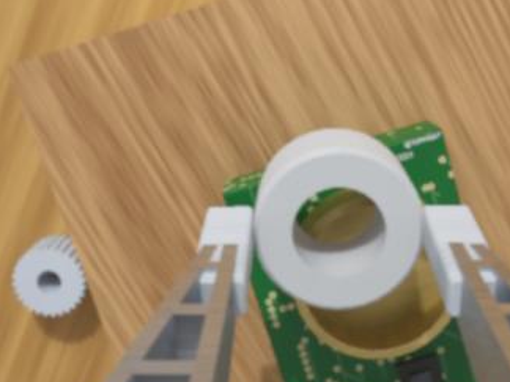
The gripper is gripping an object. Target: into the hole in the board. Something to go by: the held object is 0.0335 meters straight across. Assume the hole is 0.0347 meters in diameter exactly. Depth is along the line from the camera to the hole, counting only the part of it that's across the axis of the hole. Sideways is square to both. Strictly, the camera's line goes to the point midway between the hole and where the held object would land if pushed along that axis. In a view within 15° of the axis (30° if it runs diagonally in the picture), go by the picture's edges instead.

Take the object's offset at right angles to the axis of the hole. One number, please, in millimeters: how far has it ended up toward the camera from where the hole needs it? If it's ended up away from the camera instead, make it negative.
+21.1 mm
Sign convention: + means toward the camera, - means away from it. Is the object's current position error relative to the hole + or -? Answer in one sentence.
The error is +.
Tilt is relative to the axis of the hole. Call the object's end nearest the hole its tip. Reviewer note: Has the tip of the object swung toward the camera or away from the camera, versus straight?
The tip has swung 2° toward the camera.
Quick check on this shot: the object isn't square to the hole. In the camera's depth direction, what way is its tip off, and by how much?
Toward the camera, 2°
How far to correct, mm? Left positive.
-3.0 mm
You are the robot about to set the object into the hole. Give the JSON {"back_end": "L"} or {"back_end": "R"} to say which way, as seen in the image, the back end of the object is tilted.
{"back_end": "L"}
